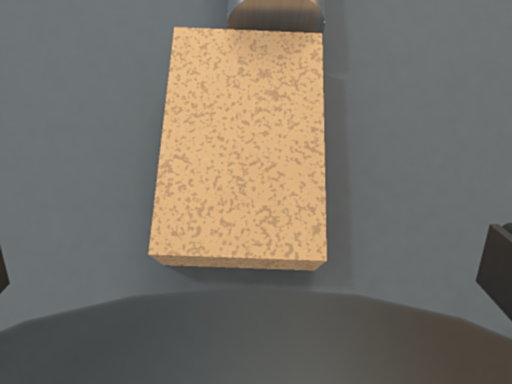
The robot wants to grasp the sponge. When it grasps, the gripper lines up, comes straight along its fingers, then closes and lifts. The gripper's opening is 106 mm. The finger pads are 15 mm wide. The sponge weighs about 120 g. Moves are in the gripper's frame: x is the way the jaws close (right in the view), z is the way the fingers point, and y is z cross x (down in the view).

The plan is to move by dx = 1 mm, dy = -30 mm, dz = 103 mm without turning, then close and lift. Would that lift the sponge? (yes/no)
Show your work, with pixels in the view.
Open fingertips: (123, 67) and (370, 68)
Their height above the table: 15 mm
Way in: clear.
The fingers overlap it by 21 mm from their tips.
Width at the pads: 60 mm
Once gripped, the pads press on it head-on.
Weight: about 120 g
Center of mass: (243, 147)
The pads can hold that.
Answer: yes
